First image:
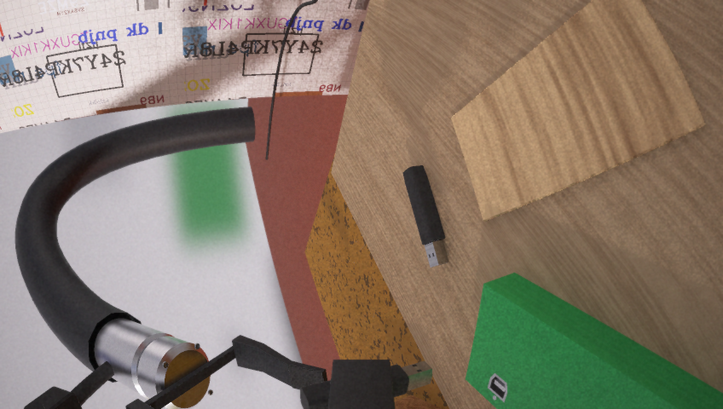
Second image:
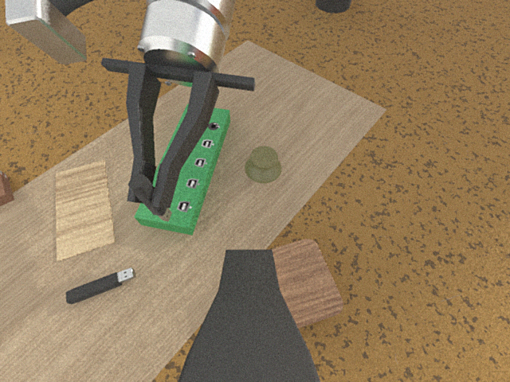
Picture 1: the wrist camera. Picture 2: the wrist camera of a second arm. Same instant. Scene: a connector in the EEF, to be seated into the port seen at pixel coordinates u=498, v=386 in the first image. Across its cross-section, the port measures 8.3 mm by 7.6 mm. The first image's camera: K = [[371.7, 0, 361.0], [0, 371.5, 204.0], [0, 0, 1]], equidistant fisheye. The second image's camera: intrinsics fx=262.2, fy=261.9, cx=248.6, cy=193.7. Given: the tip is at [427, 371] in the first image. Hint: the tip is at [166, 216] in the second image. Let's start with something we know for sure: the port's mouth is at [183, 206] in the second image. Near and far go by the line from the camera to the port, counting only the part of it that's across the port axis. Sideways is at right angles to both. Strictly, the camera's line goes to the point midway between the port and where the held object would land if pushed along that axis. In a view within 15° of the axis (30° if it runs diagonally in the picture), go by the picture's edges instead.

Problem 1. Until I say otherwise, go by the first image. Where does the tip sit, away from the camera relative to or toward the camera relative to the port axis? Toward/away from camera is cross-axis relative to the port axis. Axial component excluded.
away
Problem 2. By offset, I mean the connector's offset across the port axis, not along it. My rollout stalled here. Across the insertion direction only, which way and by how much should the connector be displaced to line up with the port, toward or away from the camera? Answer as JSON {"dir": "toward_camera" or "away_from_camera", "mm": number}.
{"dir": "toward_camera", "mm": 11}
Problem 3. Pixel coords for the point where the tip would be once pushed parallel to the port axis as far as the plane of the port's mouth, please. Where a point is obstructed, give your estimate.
[467, 354]
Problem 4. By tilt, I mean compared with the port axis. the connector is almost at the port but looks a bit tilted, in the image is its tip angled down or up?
its tip is angled down.
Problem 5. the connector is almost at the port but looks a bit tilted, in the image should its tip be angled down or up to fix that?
its tip should be angled up.
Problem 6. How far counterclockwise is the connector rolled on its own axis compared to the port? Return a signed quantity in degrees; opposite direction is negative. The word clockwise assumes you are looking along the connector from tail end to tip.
0
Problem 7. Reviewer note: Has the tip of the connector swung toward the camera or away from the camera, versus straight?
The tip has swung 4° away from the camera.
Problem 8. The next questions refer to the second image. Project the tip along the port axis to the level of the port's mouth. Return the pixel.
[172, 227]
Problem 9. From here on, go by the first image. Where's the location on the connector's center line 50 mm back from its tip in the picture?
[308, 401]
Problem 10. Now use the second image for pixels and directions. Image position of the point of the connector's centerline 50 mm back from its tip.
[137, 182]
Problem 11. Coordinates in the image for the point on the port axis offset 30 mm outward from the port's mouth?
[175, 189]
